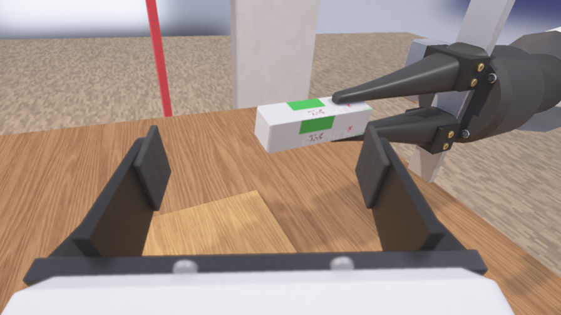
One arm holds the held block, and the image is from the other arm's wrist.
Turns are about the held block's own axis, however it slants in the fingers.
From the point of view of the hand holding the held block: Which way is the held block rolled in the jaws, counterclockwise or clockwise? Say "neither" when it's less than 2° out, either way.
counterclockwise
